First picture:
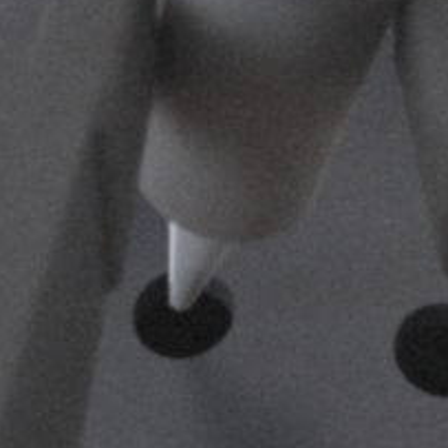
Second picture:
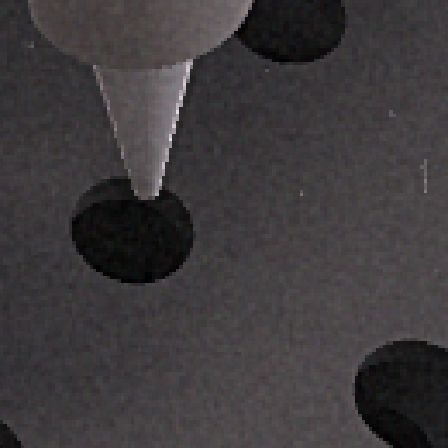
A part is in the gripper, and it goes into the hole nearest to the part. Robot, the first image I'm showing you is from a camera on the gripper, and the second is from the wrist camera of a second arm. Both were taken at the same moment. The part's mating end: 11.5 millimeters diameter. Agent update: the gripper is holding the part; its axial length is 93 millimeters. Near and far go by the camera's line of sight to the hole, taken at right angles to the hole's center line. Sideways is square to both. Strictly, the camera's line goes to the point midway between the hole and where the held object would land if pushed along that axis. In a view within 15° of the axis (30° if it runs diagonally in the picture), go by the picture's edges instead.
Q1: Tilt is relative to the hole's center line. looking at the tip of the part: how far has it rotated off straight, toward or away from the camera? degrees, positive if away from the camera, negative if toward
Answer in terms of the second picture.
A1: -5°
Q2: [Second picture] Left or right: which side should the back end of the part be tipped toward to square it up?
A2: Right
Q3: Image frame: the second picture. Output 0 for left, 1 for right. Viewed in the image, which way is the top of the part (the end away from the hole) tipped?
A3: 0
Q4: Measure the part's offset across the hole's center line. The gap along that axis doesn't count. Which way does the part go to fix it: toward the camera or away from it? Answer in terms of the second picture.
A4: Toward the camera, 1.8 mm.
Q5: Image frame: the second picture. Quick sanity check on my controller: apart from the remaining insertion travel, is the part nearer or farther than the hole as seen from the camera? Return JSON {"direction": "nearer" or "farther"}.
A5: {"direction": "farther"}
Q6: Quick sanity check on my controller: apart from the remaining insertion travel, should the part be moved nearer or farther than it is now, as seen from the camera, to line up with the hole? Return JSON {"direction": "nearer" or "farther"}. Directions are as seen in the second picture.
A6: {"direction": "nearer"}
